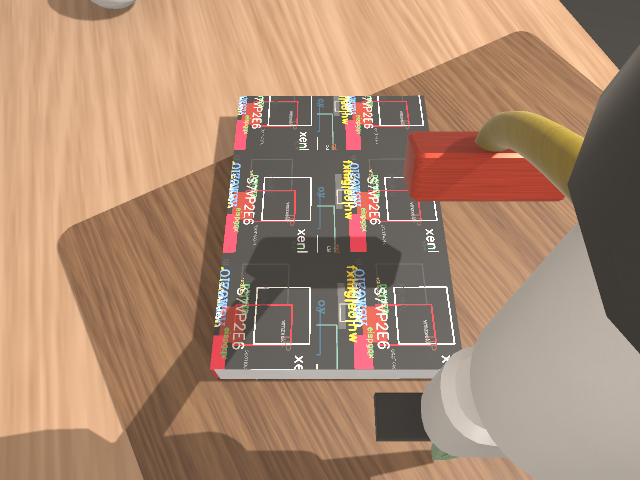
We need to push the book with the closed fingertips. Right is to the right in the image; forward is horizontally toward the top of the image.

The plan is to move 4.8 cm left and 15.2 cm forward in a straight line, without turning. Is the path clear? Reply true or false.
false
